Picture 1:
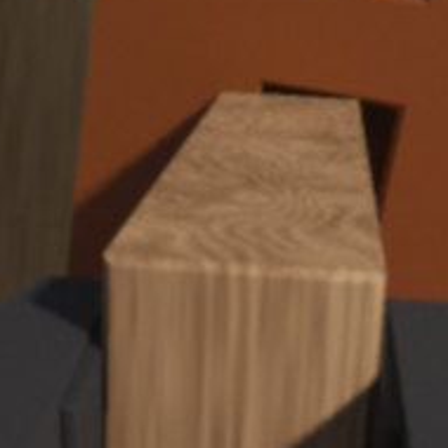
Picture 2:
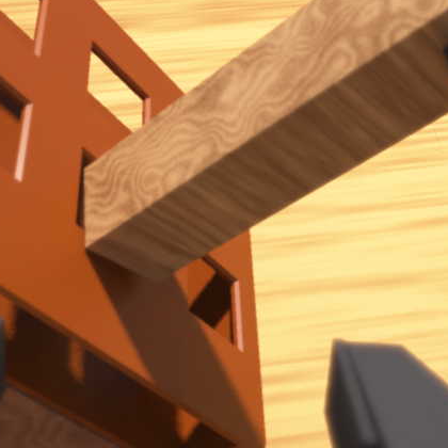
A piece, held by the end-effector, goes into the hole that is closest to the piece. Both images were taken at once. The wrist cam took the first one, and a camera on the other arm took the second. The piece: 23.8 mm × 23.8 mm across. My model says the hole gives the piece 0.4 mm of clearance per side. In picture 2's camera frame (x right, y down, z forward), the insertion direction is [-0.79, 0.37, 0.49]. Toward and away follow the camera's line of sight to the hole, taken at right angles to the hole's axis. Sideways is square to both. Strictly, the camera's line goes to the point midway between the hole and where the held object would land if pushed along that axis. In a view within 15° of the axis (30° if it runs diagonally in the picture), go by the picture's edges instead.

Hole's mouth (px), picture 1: (318, 163)
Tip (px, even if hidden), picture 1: (286, 161)
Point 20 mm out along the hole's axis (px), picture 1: (316, 199)
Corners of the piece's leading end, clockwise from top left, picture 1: (226, 96), (353, 103), (344, 226), (221, 218)
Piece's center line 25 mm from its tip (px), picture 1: (279, 192)
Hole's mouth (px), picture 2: (114, 212)
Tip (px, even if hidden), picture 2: (118, 227)
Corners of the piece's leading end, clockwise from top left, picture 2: (84, 173), (148, 209), (152, 280), (85, 247)
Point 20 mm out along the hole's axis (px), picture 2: (176, 177)
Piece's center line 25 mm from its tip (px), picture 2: (191, 179)
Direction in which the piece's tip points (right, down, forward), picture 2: [-0.72, 0.40, 0.57]
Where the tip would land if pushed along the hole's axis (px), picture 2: (114, 229)
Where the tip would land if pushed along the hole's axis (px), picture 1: (286, 159)

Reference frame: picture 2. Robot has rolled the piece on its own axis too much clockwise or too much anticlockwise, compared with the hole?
anticlockwise

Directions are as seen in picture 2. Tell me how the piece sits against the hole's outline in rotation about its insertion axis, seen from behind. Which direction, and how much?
Counterclockwise, 7 degrees

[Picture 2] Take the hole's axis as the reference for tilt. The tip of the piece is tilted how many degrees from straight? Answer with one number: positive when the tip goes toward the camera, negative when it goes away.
-5°

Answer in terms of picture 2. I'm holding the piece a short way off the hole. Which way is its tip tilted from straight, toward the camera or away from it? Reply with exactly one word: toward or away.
away

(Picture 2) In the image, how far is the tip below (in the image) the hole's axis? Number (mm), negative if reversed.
3.9

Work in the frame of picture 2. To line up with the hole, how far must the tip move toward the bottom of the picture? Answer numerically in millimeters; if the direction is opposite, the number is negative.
-3.9

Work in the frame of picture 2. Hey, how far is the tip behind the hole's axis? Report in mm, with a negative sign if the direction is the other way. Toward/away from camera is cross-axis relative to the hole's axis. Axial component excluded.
-4.3

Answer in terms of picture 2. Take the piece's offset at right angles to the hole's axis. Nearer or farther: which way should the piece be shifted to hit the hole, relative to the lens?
Farther

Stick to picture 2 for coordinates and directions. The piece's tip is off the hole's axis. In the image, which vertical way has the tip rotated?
Down

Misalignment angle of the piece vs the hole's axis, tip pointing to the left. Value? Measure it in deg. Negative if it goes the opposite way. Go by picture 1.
-1

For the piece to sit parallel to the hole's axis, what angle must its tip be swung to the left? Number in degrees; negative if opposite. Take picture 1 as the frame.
1
